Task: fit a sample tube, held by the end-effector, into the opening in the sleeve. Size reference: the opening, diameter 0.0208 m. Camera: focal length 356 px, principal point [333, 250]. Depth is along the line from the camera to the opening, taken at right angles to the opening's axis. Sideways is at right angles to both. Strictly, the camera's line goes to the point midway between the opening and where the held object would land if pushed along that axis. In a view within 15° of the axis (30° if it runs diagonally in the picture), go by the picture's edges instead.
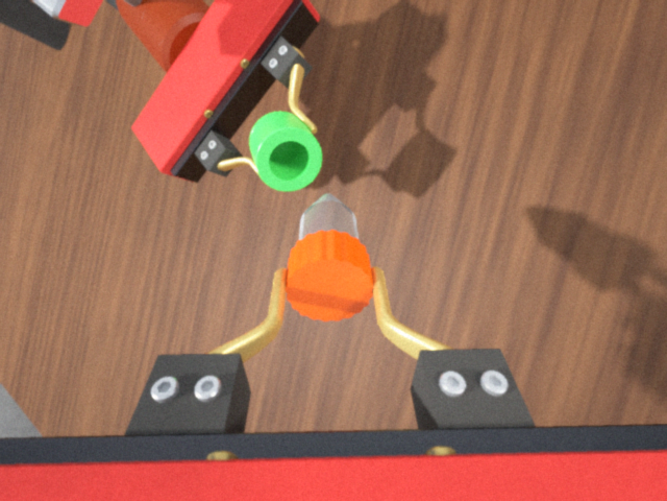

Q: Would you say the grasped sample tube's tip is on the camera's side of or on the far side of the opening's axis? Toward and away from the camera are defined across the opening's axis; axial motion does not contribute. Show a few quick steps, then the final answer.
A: Tip at [328, 198], opening at [289, 161]
Gap along the axis ≈ 48.4 mm
Pushed straight in, it lands at [300, 151]
Its miss has a component of 3.7 px towards the camera
Scale that way ≈ 1.91 px/mm
Offset = 3.7 / 1.91 = 1.9 mm
=> Camera's side
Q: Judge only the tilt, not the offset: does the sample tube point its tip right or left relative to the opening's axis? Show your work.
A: Tip at [328, 198]
50 mm back along its center line: [329, 291]
If it were straight, that would be at [378, 284]
The difference has a component of 46.6 px left
At about 3.57 px/mm, that's 46.6 / 3.57 = 13.1 mm
Its tail end leans asin(13.1 / 50) = 15° that way, so its tip points right
=> Right
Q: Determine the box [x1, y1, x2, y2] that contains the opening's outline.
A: [268, 140, 310, 180]
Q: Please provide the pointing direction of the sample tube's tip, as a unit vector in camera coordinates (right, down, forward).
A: [-0.02, -0.63, 0.78]
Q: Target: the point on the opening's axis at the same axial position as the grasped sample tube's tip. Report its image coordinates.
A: [315, 211]
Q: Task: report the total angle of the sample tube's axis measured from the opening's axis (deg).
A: 16°
